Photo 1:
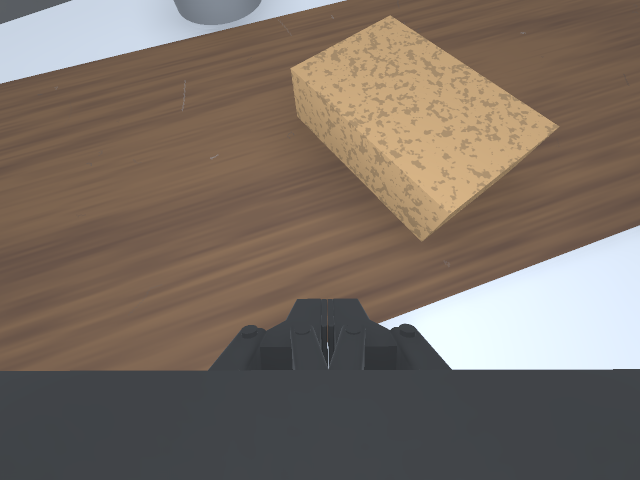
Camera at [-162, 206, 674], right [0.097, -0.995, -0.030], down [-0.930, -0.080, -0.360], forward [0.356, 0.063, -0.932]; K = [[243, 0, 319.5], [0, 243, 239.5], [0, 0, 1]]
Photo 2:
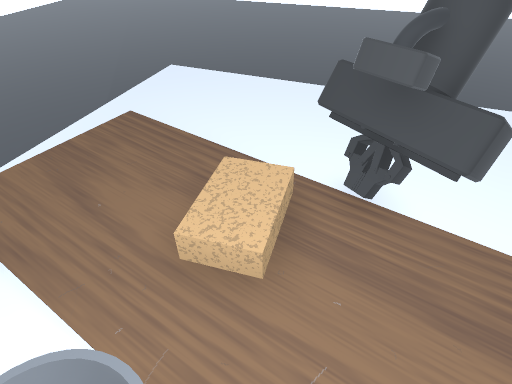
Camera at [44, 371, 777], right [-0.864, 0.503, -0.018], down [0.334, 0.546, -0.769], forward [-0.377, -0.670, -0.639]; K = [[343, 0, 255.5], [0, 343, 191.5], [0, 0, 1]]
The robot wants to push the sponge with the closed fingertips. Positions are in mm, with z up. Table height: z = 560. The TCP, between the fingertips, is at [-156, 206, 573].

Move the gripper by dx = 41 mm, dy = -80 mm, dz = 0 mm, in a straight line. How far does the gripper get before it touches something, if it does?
All the way

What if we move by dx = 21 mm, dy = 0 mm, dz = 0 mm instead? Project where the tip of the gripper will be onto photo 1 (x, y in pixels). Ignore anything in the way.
[331, 266]

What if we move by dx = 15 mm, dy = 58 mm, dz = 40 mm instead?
[124, 234]

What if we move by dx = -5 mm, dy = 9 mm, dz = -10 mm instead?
[306, 329]
